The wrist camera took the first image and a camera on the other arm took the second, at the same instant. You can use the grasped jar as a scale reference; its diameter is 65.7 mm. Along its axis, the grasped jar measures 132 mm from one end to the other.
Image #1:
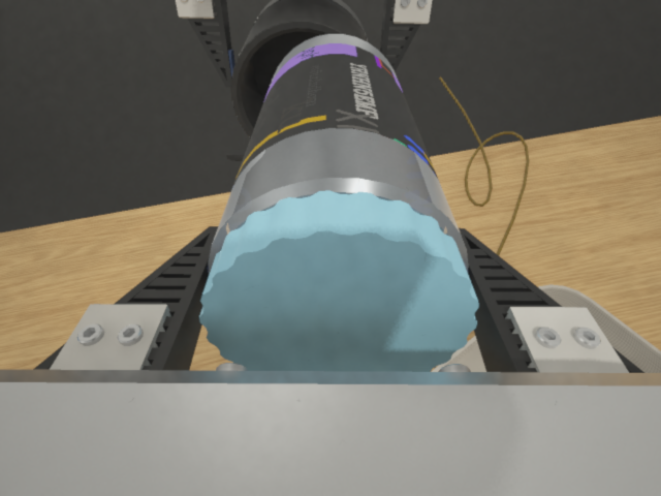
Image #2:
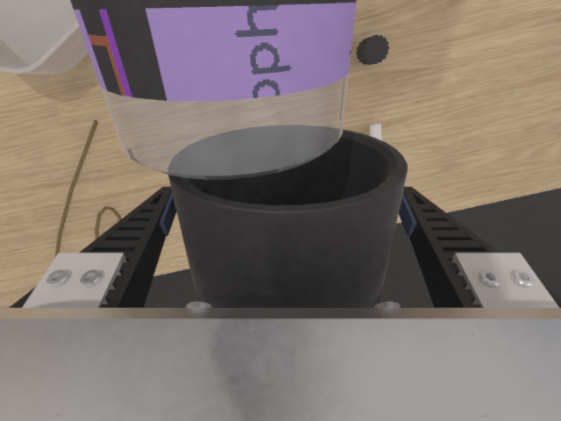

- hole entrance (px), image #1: (304, 104)
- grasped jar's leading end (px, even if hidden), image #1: (334, 107)
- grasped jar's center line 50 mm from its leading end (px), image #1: (335, 156)
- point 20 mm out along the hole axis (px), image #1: (302, 123)
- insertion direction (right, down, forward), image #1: [0.00, -0.75, 0.67]
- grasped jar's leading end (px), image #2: (236, 131)
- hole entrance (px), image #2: (286, 153)
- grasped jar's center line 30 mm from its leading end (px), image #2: (224, 18)
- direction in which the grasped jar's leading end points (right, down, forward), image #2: [0.02, 0.82, 0.58]
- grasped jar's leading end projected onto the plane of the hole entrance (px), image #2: (238, 157)
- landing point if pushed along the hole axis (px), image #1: (334, 99)

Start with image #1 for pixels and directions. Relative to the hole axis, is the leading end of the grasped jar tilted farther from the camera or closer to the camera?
farther

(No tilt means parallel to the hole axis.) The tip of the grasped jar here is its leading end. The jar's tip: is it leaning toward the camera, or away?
away

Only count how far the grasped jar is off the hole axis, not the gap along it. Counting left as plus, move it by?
16 mm

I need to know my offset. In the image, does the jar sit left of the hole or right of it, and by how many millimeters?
Right of it, 16 mm

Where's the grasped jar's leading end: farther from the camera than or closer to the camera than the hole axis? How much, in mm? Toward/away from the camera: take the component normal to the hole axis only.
closer, 4 mm
